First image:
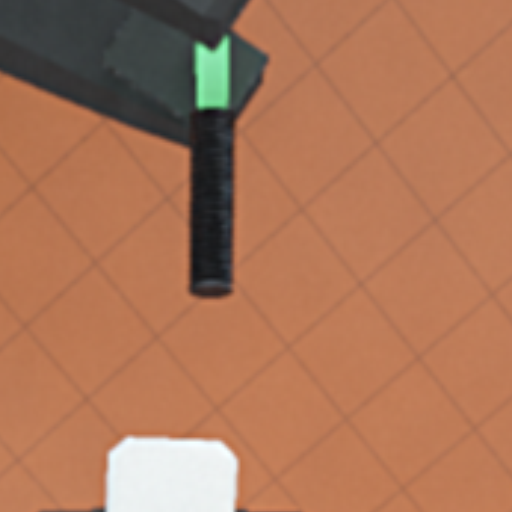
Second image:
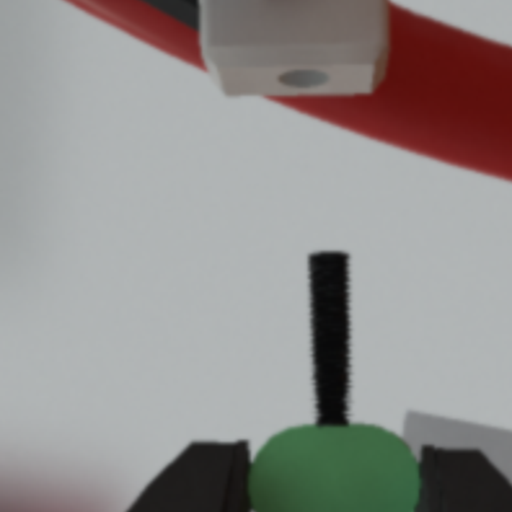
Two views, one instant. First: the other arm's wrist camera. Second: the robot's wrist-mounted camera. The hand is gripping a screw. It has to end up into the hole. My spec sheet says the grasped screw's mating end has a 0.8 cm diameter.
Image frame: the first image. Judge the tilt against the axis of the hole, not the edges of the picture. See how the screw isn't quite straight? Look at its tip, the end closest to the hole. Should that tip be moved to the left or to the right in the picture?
Left

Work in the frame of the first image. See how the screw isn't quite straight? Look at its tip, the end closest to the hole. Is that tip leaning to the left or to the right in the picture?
Right

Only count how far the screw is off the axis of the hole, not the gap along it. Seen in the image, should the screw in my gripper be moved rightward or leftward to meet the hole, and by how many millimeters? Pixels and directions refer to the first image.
Leftward, 5.3 mm

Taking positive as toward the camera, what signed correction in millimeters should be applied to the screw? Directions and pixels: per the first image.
+3.6 mm

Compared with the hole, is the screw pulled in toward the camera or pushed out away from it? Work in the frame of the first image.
Pushed out

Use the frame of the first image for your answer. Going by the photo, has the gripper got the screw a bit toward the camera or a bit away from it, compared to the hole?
A bit away from the camera, 3.6 mm.
